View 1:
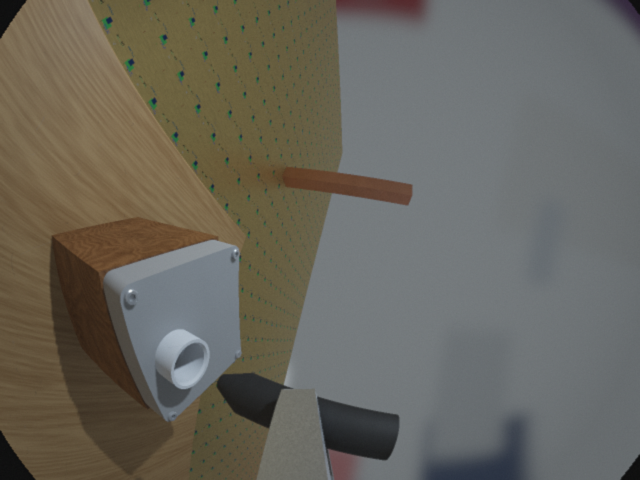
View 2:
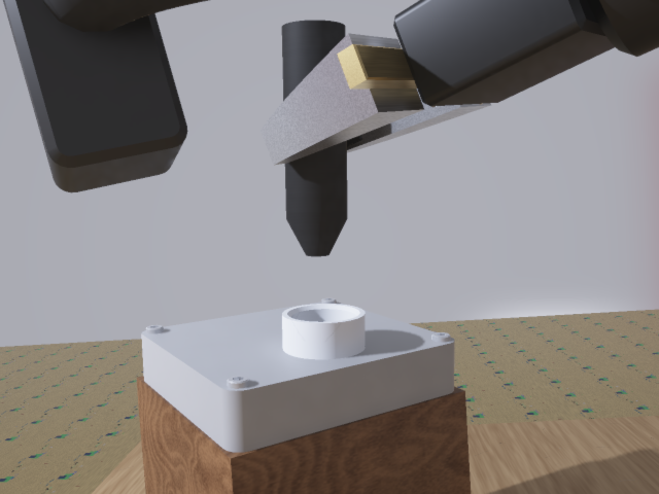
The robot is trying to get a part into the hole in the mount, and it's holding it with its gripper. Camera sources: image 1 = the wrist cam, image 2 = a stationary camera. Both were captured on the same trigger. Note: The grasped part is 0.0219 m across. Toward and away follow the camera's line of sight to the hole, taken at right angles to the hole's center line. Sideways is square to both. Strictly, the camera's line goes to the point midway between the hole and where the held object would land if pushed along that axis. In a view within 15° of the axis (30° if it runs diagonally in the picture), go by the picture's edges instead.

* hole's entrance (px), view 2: [323, 312]
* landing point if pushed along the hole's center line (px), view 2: [318, 315]
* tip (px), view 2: [317, 255]
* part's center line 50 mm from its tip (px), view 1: [323, 422]
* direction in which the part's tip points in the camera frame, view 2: [0.02, 0.99, 0.12]
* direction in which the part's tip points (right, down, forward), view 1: [-0.95, -0.19, 0.23]

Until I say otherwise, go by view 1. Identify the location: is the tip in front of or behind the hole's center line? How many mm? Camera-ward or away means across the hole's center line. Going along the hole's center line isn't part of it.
in front, 3.7 mm

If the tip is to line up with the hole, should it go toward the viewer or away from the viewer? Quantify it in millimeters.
away, 3.7 mm
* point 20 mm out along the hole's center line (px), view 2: [322, 259]
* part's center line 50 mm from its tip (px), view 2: [315, 113]
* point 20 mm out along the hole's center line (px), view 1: [221, 382]
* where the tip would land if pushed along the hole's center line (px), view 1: [188, 362]
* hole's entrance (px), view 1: [191, 364]
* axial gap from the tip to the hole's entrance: 22.0 mm
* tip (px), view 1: [221, 381]
